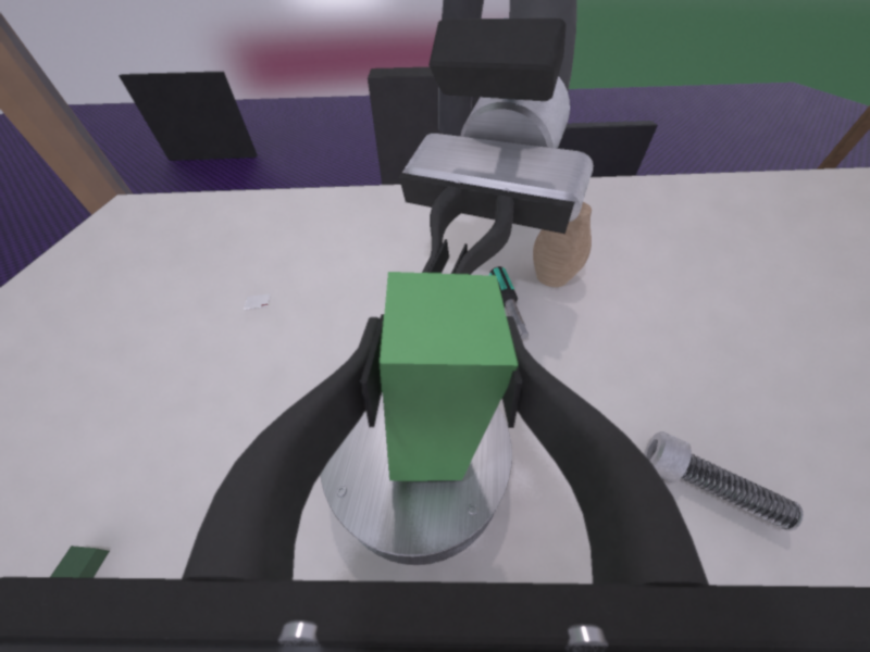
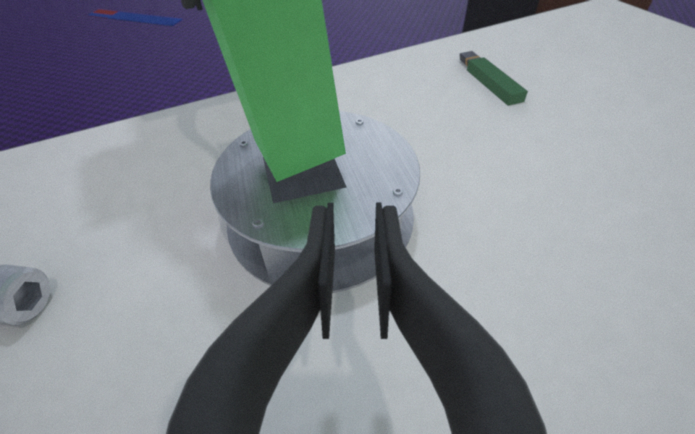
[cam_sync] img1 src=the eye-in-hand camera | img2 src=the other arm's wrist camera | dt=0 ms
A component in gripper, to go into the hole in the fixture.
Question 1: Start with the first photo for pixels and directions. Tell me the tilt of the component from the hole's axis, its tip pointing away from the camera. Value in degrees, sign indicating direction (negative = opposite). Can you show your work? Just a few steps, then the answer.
Tip at (425, 444)
50 mm back along its center line: (433, 395)
If it were straight, that would be at (420, 393)
The difference has a component of 2.8 px closer to the camera
At about 2.29 px/mm, that's 2.8 / 2.29 = 1.2 mm
Its rear end leans asin(1.2 / 50) = 1° that way, so its tip points farther from the camera
Answer: 1

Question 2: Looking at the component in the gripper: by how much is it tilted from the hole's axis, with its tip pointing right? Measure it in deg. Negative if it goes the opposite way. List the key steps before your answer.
Tip at (425, 444)
50 mm back along its center line: (433, 395)
If it were straight, that would be at (420, 393)
The difference has a component of 12.3 px right
At about 2.6 px/mm, that's 12.3 / 2.6 = 4.7 mm
Its rear end leans asin(4.7 / 50) = 5° that way, so its tip points left
Answer: -5

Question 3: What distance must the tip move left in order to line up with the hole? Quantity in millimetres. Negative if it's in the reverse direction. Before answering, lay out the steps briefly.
Tip at (425, 444), hole at (428, 439)
Gap along the axis ≈ 9.7 mm
Pushed straight in, it lands at (426, 451)
Its miss has a component of 3.5 px left
Scale that way ≈ 1.89 px/mm
Offset = 3.5 / 1.89 = 1.9 mm
Answer: -1.9

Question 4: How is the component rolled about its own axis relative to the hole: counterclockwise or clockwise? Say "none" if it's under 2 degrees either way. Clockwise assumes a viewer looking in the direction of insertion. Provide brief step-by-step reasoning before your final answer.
Across its tip, its midline runs from (391, 444) to (459, 444)
Matched to the hole, that would run from (391, 439) to (459, 449)
So it's rolled about 9° counterclockwise
Answer: Counterclockwise

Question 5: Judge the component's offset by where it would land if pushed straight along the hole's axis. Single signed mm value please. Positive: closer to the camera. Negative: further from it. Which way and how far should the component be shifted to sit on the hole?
-6.3
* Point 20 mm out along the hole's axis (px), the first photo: (427, 423)
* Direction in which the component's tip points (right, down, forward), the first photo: [-0.08, 0.65, 0.75]
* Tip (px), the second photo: (298, 147)
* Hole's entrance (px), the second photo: (303, 171)
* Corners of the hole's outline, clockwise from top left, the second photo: (262, 157), (328, 144), (346, 187), (273, 203)
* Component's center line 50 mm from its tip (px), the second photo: (270, 44)
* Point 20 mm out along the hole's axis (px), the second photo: (298, 137)
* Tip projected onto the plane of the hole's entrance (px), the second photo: (301, 163)

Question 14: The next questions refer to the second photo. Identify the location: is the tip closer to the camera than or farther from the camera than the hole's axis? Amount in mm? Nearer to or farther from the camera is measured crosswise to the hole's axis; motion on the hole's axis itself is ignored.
Farther, 6.5 mm

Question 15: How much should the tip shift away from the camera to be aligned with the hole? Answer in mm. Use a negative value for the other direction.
-6.5
